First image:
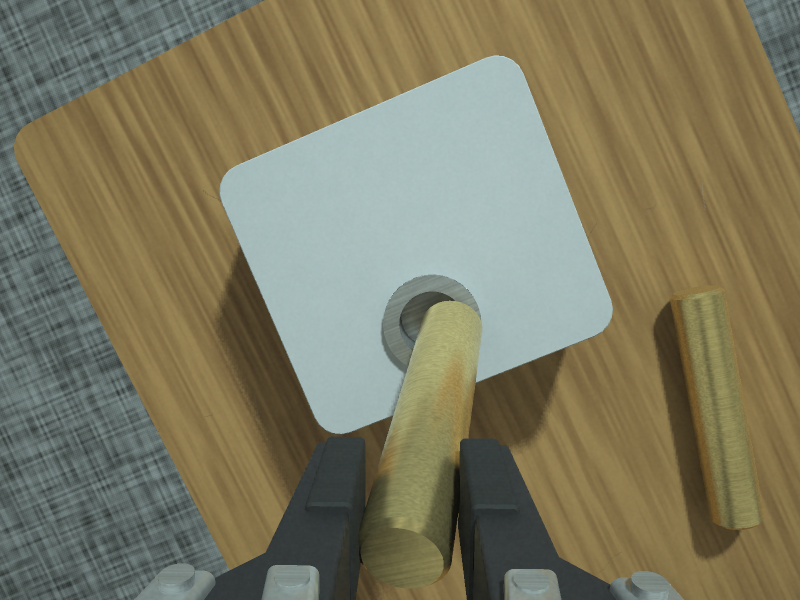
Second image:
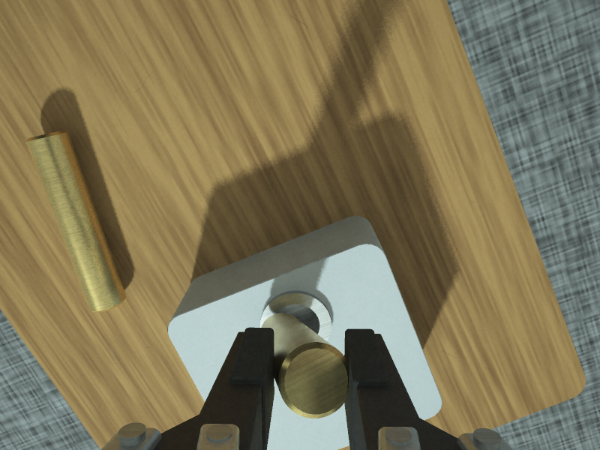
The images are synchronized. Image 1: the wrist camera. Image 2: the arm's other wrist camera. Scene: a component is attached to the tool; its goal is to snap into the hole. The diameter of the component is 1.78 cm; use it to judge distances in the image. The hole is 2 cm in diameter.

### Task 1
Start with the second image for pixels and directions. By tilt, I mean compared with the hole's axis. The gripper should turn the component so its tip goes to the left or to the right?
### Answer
So the tip goes to the right.

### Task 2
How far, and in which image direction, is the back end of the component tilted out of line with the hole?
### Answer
7° to the right

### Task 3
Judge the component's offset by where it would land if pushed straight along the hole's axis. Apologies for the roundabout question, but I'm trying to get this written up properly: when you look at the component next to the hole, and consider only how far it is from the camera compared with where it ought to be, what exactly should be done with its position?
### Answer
Move it closer to the camera

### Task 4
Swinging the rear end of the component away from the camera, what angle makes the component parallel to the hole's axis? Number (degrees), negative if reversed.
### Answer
+22

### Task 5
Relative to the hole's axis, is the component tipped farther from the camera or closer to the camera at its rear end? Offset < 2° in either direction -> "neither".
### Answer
Closer
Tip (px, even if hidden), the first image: [452, 325]
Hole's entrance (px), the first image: [432, 324]
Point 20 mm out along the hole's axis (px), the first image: [432, 334]
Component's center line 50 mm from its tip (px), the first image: [428, 433]
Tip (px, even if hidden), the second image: [281, 334]
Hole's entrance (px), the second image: [295, 326]
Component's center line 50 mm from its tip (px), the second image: [297, 355]
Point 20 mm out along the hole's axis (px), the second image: [295, 351]
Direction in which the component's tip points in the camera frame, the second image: [-0.13, 0.09, 0.99]
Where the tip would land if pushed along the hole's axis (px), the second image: [281, 327]
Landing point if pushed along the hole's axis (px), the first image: [451, 322]

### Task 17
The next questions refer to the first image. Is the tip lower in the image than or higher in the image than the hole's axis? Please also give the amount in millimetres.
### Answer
Higher, 0.5 mm

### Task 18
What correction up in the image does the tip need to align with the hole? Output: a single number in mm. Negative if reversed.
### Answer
-0.5
